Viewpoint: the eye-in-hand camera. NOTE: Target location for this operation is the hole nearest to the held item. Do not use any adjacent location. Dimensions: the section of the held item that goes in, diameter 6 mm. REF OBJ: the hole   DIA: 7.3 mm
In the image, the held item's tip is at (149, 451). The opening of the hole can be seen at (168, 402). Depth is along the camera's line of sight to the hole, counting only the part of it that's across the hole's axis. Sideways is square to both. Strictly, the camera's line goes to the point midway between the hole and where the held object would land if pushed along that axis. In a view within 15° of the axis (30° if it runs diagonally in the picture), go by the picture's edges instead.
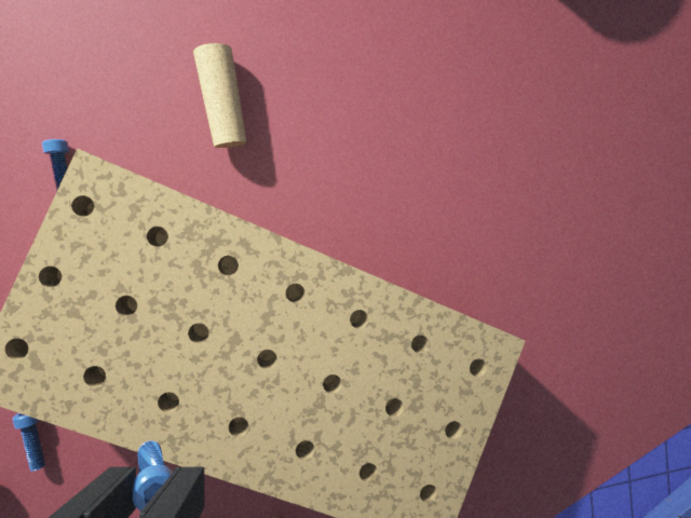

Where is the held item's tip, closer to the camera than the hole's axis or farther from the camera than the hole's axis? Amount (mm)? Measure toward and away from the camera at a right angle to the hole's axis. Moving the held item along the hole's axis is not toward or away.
0 mm
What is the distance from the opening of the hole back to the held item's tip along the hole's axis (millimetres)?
39
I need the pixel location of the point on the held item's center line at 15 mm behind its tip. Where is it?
(152, 474)
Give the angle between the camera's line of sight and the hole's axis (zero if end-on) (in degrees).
19.5
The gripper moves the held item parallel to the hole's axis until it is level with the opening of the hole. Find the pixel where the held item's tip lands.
(175, 406)
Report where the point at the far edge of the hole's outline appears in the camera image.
(162, 411)
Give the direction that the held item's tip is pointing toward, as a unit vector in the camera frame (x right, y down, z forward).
[-0.43, -0.01, 0.90]
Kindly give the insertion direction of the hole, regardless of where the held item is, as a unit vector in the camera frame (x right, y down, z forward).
[-0.17, 0.00, 0.98]
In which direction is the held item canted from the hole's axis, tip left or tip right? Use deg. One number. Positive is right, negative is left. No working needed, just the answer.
-13.5
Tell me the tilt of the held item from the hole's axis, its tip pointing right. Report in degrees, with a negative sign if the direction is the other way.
-13.5
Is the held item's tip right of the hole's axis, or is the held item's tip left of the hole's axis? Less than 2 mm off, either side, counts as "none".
Right
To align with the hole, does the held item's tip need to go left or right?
Left
